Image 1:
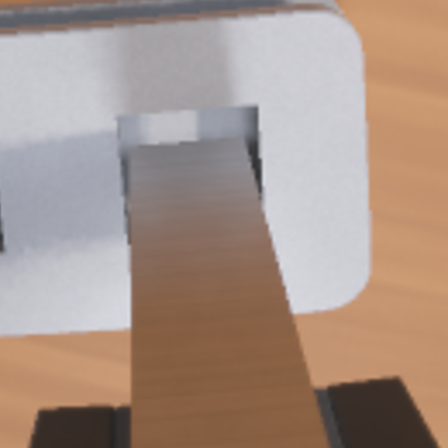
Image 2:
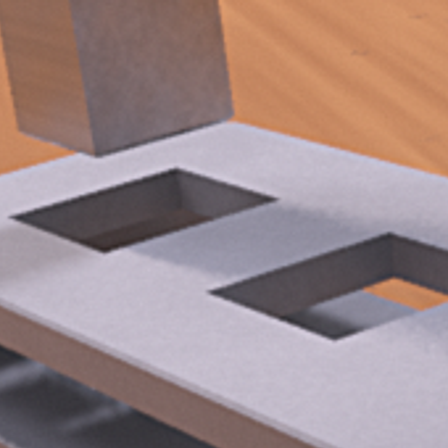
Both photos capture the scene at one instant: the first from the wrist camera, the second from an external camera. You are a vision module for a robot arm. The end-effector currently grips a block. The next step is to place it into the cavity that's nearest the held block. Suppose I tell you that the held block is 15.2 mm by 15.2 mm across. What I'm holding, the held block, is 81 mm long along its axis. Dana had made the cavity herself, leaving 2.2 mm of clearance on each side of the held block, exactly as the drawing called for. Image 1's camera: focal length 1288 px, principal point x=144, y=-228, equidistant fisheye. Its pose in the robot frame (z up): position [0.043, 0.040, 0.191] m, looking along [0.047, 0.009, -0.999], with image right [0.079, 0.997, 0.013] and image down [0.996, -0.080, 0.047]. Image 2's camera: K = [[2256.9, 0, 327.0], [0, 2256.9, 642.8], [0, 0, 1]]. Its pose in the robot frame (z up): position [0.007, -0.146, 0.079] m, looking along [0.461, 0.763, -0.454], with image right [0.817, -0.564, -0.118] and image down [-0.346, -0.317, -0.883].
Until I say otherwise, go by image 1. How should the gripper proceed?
It's lined up and straight, so guide it straight in.
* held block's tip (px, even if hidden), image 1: x=190, y=192
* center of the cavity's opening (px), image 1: x=191, y=176
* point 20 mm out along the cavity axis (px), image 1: x=199, y=231
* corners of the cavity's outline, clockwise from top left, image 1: x=115, y=116, x=257, y=104, x=265, y=233, x=127, y=244
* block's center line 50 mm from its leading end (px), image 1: x=214, y=373
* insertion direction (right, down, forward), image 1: [-0.01, -0.05, 1.00]
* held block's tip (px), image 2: x=126, y=128
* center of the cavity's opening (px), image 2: x=142, y=208
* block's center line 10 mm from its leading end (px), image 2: x=108, y=22
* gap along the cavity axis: 8.0 mm
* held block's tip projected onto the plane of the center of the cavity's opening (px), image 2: x=139, y=211
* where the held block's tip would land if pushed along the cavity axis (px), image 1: x=187, y=172
